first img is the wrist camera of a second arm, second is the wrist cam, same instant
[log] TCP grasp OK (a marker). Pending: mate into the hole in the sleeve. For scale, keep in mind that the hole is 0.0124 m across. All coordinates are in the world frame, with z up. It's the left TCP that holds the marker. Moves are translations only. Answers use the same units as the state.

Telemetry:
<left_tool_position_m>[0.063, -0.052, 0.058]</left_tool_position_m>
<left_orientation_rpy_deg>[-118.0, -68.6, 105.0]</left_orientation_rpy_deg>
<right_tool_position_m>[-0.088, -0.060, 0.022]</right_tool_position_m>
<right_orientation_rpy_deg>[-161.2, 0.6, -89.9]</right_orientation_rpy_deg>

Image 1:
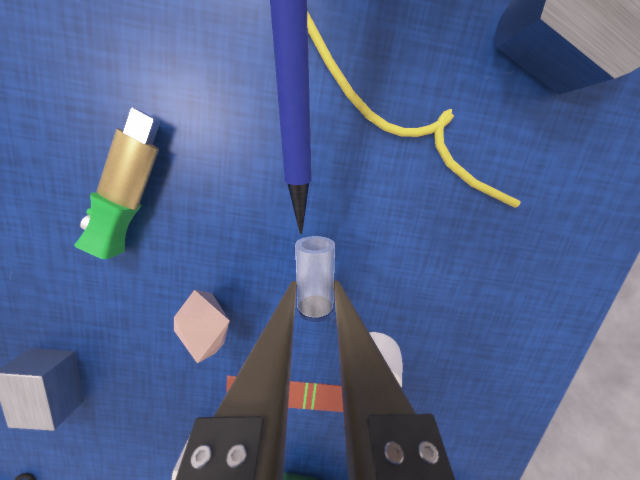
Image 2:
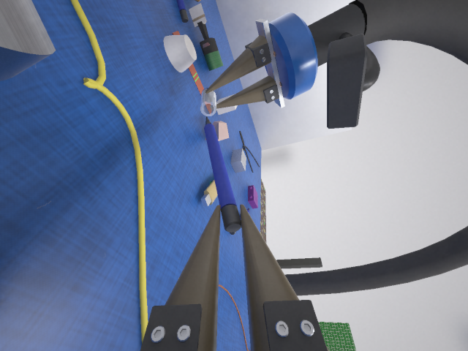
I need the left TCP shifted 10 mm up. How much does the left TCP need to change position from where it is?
[0.000, 0.000, 0.010]
